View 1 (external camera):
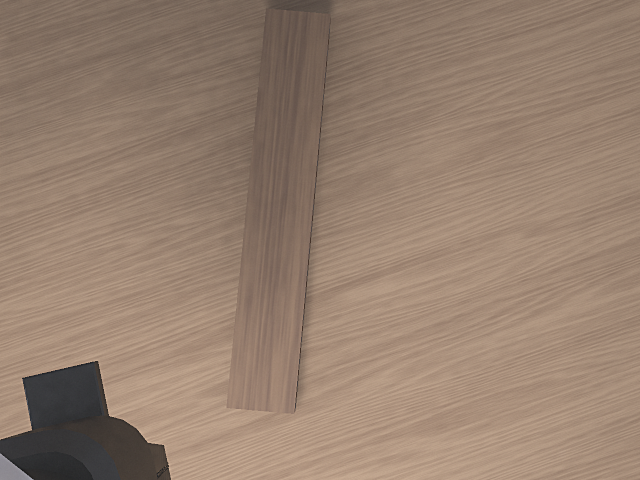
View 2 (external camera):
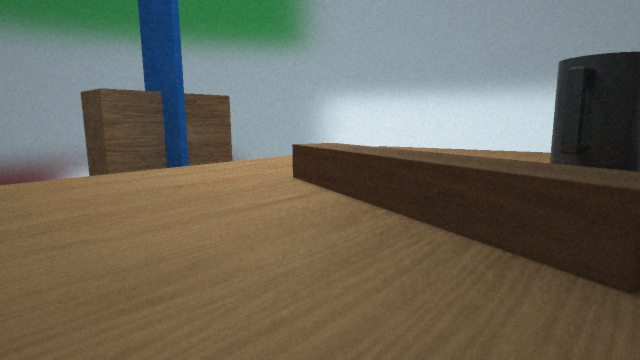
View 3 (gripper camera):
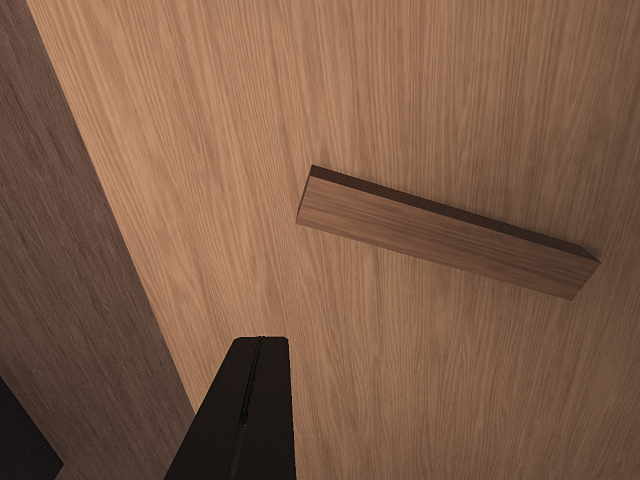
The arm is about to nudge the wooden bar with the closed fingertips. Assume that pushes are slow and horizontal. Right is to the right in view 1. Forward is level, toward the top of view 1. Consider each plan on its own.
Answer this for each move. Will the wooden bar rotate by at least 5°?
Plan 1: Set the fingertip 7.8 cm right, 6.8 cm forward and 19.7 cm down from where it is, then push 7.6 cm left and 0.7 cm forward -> Yes.
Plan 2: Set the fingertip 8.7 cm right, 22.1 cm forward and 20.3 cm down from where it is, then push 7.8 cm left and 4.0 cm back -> Yes.
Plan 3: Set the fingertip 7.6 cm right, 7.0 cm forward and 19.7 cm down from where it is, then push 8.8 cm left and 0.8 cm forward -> Yes.
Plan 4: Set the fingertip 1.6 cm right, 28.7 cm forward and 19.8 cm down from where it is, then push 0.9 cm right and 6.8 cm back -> No.
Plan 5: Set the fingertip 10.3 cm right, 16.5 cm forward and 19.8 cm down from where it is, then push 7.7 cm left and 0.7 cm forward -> Yes.
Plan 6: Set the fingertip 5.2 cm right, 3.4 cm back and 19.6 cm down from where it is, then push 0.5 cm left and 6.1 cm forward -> No.
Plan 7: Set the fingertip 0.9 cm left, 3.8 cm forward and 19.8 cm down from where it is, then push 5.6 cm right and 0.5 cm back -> Yes.
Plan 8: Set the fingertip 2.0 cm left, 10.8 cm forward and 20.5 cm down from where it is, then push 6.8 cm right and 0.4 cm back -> Yes.
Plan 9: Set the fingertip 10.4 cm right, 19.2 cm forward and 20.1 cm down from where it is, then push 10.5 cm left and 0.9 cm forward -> Yes.
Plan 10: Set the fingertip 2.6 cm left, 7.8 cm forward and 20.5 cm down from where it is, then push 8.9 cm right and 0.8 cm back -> Yes.
